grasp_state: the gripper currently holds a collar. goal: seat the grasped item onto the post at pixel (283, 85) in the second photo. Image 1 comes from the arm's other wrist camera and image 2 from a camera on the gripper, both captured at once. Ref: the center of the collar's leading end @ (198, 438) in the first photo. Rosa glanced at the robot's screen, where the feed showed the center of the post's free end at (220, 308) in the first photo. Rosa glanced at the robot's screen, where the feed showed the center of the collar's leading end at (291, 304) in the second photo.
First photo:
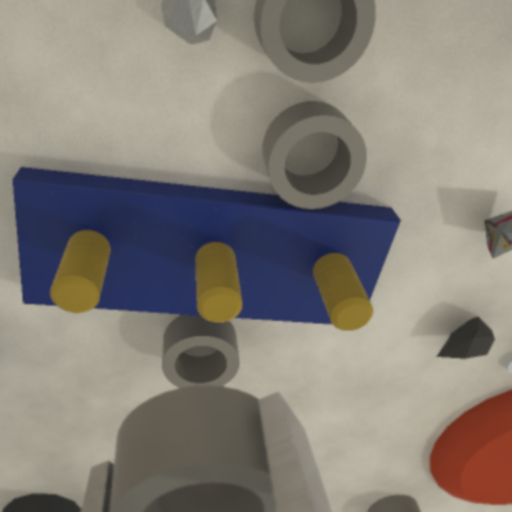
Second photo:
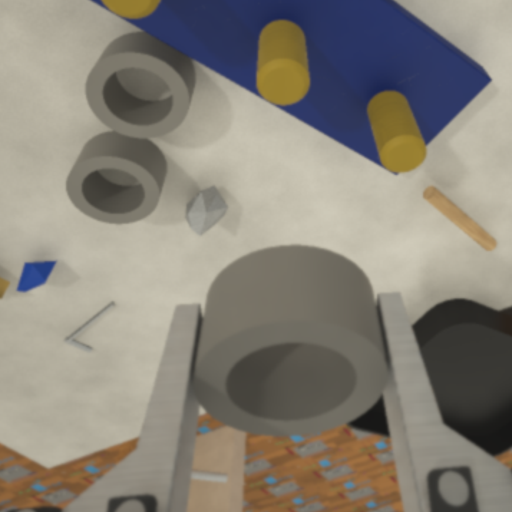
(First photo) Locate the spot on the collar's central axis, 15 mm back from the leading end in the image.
(202, 499)

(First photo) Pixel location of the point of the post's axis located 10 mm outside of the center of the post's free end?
(221, 326)

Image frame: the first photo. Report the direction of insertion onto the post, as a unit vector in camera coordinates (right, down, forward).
[-0.09, -0.54, 0.84]

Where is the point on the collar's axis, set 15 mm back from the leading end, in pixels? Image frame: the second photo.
(291, 365)

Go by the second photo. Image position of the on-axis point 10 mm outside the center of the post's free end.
(283, 101)

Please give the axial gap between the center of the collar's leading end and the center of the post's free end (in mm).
67.9 mm

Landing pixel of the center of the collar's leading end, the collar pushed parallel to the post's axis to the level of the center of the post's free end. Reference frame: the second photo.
(286, 134)

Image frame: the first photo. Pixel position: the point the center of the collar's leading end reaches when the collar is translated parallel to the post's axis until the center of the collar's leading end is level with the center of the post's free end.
(193, 273)

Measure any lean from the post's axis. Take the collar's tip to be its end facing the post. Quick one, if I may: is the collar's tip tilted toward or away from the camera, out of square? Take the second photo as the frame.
Away

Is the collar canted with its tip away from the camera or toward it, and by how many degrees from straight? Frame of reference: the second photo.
Tip away from the camera, 2°

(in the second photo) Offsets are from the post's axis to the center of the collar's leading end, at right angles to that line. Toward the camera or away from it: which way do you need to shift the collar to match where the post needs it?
Toward

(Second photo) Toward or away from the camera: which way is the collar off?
Away from the camera
